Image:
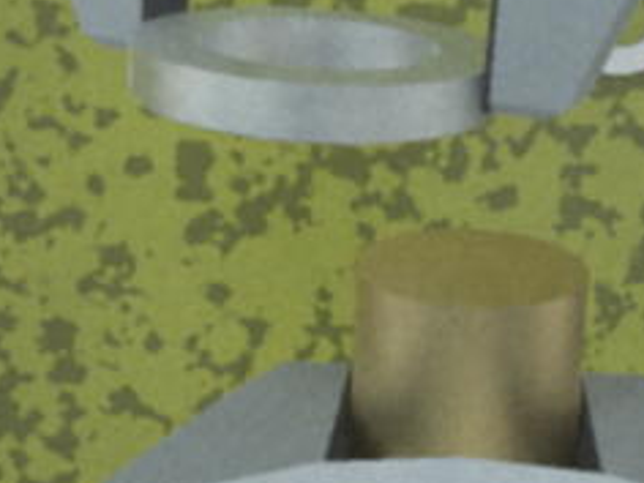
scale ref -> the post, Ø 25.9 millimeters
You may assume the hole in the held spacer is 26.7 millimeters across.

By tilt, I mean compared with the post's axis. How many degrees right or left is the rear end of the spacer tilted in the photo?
2° right.
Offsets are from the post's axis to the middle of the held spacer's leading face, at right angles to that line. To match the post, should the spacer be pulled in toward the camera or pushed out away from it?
Pulled in
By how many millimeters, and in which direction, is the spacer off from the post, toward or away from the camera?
6.5 mm away from the camera
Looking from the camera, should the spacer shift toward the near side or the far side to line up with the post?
Near side
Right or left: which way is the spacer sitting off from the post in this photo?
left
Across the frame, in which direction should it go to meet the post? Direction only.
right
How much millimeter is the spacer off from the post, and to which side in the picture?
17.6 mm to the left
